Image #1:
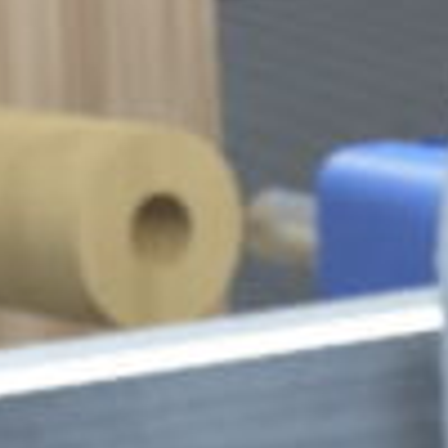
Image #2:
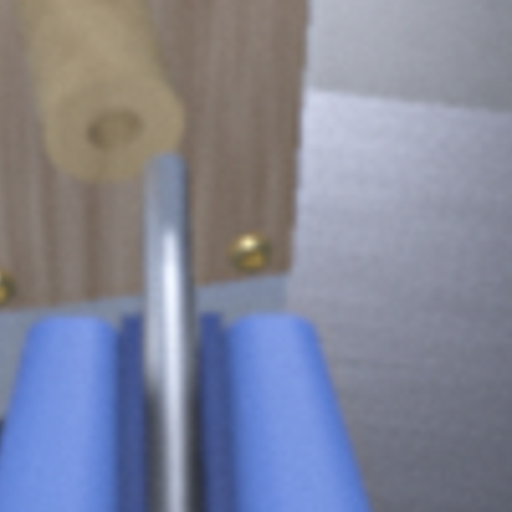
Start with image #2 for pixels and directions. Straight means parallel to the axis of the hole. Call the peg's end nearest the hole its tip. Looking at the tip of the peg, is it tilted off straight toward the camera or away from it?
Away
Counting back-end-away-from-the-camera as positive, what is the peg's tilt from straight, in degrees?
-2 degrees
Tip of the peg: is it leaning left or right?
Right.
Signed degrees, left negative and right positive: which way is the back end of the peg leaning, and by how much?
-10°
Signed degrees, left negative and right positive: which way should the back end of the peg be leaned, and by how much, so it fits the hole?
+10°
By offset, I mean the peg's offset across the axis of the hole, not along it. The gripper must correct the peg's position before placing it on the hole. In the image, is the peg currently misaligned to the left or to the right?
To the right
